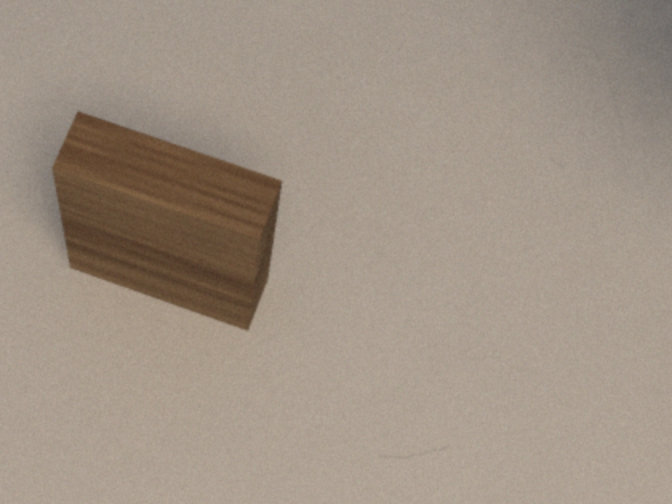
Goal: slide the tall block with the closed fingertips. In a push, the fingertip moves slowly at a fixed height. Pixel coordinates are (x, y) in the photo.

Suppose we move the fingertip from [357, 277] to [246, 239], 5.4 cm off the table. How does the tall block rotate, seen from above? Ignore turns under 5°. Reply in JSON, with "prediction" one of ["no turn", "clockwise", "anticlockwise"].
{"prediction": "no turn"}
